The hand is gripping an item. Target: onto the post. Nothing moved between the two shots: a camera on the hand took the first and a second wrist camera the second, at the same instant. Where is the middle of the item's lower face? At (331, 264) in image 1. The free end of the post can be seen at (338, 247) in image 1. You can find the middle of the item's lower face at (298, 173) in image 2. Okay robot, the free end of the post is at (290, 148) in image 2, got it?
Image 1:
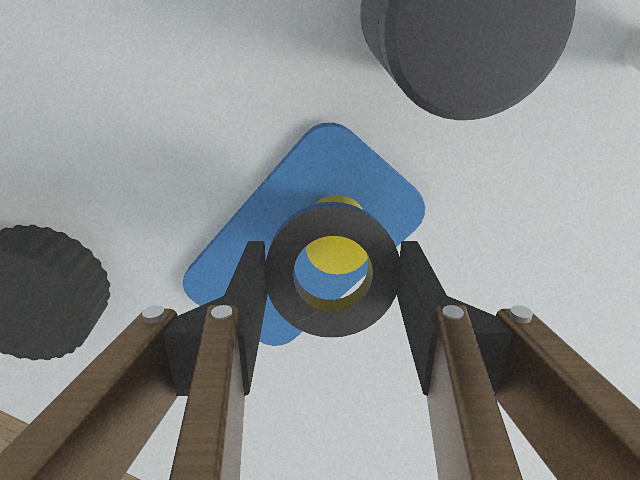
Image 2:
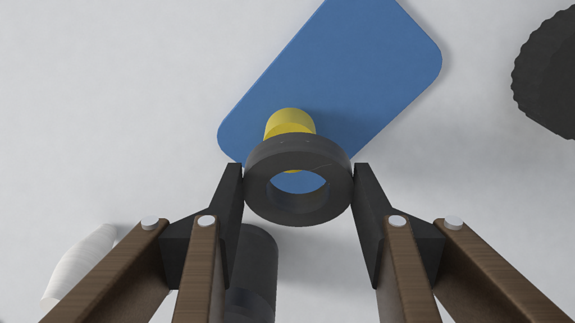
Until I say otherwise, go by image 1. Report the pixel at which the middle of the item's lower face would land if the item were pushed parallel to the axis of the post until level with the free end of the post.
(329, 239)
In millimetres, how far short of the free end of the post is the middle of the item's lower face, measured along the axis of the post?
15.8 mm
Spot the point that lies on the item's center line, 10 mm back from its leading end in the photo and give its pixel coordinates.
(333, 274)
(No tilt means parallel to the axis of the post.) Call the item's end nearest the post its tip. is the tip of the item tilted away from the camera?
yes
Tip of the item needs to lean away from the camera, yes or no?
No
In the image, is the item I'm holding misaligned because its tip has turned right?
No
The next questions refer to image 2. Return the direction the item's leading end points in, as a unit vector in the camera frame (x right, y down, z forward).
[0.03, -0.69, 0.73]
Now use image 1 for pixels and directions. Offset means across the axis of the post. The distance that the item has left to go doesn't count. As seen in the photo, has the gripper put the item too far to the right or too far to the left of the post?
It has put it too far to the left.
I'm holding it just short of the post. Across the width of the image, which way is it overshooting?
To the left.
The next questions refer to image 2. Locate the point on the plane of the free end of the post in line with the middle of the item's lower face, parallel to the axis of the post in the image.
(297, 155)
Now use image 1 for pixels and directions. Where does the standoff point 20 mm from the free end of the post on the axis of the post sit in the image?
(341, 280)
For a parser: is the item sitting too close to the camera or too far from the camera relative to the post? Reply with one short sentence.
It is too close to the camera.
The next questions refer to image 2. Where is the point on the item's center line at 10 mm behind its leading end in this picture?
(297, 192)
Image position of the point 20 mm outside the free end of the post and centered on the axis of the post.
(289, 171)
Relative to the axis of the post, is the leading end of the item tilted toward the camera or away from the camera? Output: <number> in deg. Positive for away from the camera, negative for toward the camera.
-17
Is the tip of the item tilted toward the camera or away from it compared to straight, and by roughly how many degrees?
Toward the camera, 17°
